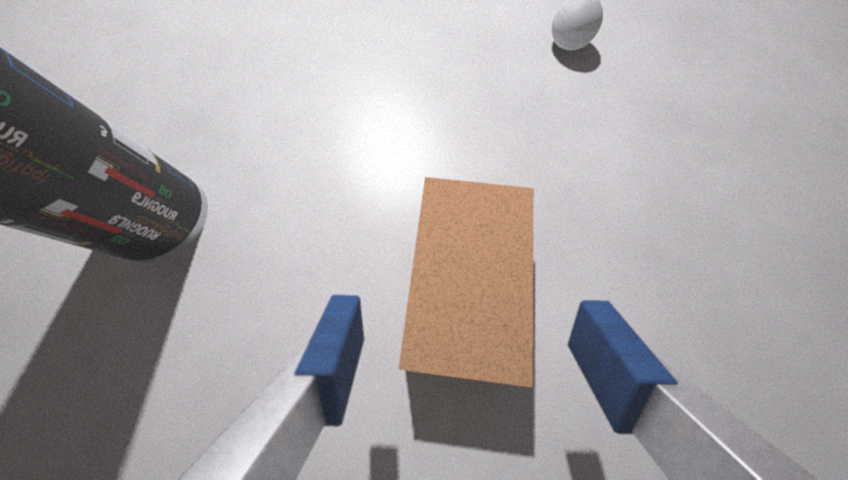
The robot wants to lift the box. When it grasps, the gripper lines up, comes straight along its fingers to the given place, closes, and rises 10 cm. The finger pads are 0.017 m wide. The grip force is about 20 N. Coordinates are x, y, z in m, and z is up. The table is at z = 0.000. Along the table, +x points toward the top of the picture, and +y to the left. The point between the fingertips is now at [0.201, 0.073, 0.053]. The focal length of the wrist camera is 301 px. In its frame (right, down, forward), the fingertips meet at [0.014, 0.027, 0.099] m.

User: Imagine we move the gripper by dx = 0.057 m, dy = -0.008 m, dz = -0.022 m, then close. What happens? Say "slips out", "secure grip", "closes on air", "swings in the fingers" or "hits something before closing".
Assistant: secure grip

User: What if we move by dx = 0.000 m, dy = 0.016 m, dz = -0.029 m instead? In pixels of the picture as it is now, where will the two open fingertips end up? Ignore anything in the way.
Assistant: [337, 323] and [501, 327]

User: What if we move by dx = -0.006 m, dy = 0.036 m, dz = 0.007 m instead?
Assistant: [237, 339] and [466, 344]

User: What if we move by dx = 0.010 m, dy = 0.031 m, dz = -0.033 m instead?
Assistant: [310, 301] and [465, 304]

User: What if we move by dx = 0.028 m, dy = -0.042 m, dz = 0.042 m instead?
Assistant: [516, 180] and [823, 185]

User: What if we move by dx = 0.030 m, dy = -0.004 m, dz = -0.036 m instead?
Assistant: [389, 259] and [535, 262]

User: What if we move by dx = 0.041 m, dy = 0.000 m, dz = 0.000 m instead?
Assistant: [370, 206] and [555, 209]

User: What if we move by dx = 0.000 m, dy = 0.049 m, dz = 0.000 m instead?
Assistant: [214, 319] and [422, 323]

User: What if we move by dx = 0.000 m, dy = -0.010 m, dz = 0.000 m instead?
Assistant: [393, 318] and [603, 323]
